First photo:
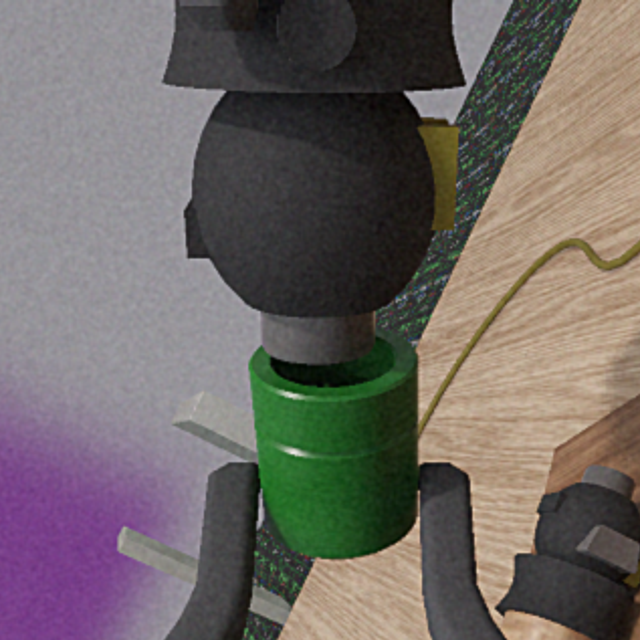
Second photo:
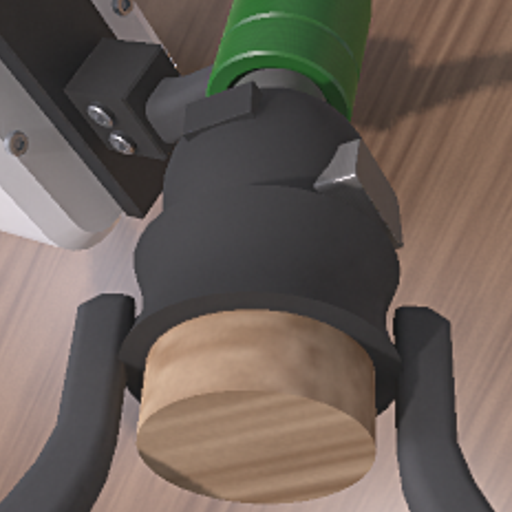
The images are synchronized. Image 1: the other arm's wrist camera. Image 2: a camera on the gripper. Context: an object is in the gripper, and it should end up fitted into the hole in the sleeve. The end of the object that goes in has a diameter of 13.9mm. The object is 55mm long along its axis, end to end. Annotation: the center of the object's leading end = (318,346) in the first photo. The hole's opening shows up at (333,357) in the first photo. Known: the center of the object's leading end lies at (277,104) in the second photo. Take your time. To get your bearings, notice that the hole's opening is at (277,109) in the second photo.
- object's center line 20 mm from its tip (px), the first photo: (316,177)
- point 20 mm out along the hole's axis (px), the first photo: (325,194)
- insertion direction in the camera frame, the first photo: [0.03, 0.83, 0.55]
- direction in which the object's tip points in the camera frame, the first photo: [-0.01, 0.90, 0.44]
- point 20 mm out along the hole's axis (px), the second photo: (250,217)
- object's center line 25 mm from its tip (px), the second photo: (268,243)
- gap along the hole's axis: 1.0 mm
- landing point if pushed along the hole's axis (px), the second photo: (278,99)
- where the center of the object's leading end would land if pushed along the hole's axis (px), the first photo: (318,354)
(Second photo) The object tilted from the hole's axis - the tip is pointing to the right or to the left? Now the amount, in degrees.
8° left
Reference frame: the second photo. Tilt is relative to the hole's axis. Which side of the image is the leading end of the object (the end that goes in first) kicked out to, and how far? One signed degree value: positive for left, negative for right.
8°
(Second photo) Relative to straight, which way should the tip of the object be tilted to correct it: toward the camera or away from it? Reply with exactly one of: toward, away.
toward
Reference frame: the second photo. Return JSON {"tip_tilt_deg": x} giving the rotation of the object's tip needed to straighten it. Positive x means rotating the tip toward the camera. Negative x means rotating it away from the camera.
{"tip_tilt_deg": 3}
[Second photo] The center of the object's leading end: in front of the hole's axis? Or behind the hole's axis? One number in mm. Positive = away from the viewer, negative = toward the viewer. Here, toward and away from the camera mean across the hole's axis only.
-2.0
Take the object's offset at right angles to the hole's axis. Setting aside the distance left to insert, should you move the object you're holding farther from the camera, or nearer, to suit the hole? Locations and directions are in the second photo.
Farther
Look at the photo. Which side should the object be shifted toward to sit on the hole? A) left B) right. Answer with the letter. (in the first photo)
B
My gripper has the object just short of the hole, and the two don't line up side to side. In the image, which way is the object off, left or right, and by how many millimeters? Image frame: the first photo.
Left, 1.8 mm
